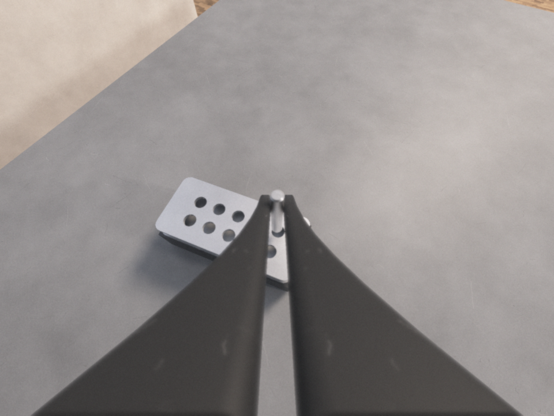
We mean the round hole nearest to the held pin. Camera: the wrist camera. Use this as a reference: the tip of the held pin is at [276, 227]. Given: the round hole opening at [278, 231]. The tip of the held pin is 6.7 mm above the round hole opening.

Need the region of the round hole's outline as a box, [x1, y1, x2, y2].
[271, 225, 284, 237]

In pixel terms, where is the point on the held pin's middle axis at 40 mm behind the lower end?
[277, 195]

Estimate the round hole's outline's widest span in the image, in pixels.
13 px

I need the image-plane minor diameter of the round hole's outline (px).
12 px

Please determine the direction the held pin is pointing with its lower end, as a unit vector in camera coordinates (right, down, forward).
[0.00, 0.42, 0.91]

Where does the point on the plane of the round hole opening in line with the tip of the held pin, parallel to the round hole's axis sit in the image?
[276, 231]
